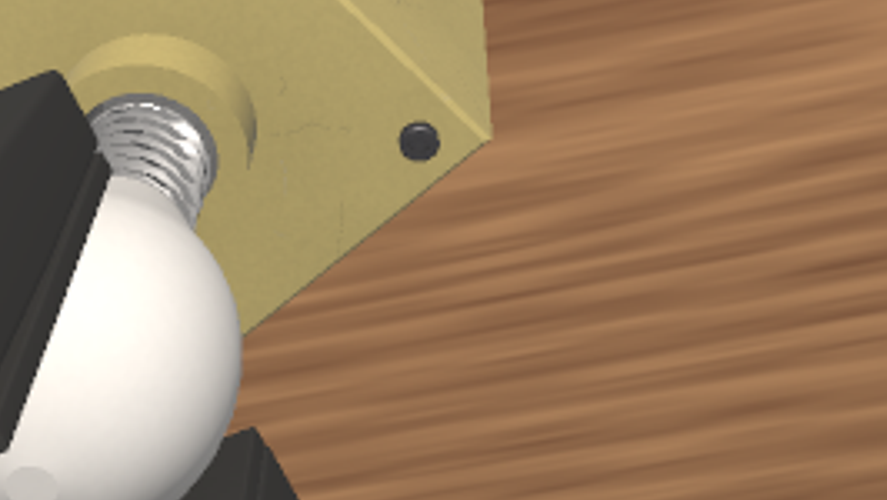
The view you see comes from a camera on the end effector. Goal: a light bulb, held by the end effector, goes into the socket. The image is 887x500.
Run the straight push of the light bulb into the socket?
Yes. It's lined up and straight, so push it straight in.
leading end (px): (143, 159)
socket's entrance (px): (144, 158)
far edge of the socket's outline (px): (123, 218)
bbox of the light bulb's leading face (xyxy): [78, 101, 209, 216]
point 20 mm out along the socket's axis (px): (102, 281)
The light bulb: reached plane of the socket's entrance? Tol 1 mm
yes
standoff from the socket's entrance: 0.1 mm
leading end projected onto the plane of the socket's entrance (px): (144, 158)
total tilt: 0°
